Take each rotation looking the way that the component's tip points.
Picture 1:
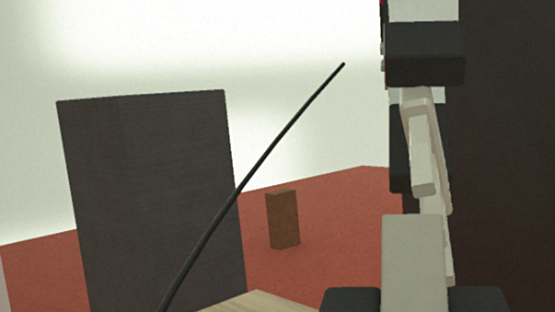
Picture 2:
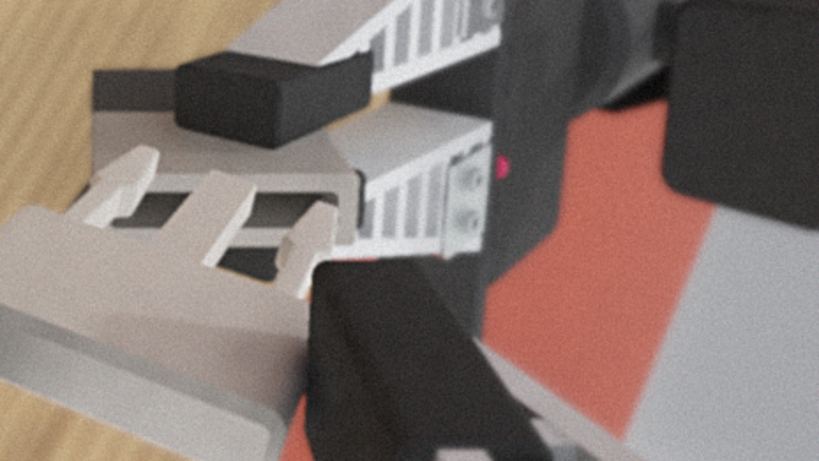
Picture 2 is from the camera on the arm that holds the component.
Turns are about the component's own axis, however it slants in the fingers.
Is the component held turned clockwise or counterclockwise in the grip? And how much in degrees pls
Clockwise, 11 degrees
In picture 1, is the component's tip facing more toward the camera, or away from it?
Toward
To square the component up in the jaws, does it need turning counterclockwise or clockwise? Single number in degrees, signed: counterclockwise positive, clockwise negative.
11
